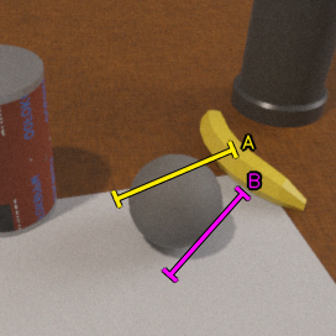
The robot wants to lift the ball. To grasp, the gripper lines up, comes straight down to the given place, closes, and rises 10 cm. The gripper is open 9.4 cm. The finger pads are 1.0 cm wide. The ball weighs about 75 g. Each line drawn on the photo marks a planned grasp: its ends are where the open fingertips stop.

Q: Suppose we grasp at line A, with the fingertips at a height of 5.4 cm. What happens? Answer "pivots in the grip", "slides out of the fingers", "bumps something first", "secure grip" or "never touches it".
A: slides out of the fingers
